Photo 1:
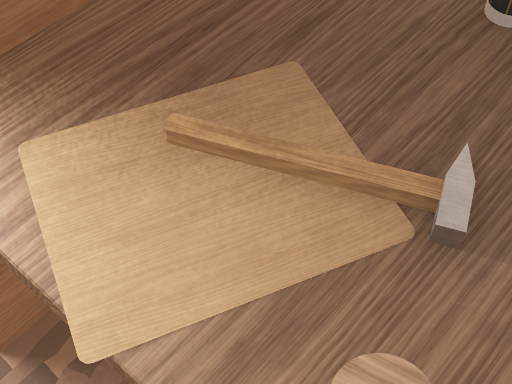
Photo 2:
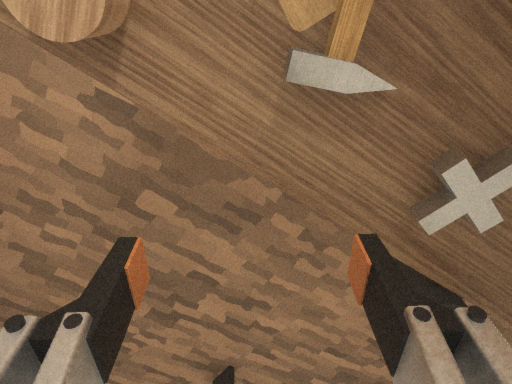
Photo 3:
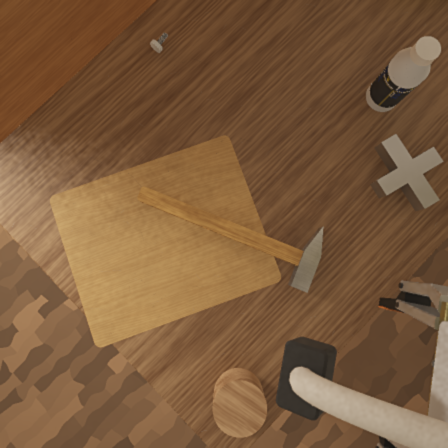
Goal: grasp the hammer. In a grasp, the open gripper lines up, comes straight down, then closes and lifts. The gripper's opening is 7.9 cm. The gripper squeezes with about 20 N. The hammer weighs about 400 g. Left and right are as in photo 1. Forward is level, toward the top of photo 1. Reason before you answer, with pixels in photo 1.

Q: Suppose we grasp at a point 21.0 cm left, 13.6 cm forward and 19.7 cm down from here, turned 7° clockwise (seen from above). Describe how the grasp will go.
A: Open fingertips: (220, 181) and (244, 116)
Their height above the table: 1.0 cm
Way in: clear.
The fingers overlap it by 0.8 cm from their tips.
Width at the pads: 2.2 cm
Once gripped, the pads press on it head-on.
Weight: about 400 g
Center of mass: (430, 194), 17.6 cm horizontally from the middle of where it's gripped
That's more twist than the pads can resist.
Answer: It swings in the fingers, since they grip too far from its center of mass.
